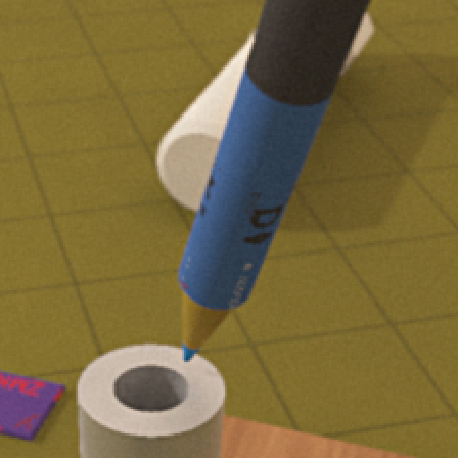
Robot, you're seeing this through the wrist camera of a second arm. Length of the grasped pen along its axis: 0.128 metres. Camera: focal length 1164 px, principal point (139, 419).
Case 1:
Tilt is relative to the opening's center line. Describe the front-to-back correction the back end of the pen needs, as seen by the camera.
Leaning away from the camera
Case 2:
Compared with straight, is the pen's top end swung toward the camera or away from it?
The top end is swung toward the camera.
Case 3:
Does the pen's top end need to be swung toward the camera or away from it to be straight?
The top end needs to be swung away from the camera.
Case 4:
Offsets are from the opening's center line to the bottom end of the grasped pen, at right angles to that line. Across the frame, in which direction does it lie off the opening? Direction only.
right
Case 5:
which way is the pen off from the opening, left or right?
right
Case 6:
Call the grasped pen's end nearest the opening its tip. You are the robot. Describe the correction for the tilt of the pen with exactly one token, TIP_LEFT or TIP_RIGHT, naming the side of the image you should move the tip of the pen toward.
TIP_RIGHT
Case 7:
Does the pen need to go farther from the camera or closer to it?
Closer to the camera, by 4.1 mm.
